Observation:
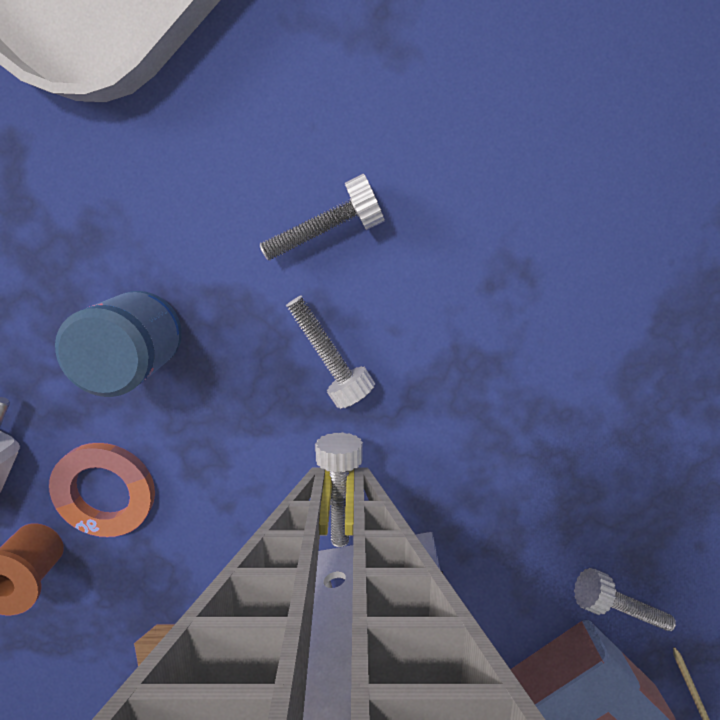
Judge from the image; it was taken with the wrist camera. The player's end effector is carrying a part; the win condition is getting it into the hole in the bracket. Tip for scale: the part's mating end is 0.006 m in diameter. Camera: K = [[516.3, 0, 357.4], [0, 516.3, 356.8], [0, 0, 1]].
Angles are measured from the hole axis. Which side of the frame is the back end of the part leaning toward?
Right

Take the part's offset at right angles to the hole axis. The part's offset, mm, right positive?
4.9 mm

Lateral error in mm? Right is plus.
4.9 mm

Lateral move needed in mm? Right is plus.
-4.9 mm

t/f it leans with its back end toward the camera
true

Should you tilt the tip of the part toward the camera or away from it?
toward

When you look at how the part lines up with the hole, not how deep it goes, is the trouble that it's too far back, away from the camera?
Yes

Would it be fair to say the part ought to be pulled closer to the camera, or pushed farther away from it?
pulled

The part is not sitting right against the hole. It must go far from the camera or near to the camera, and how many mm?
Near to the camera, by 4.5 mm.
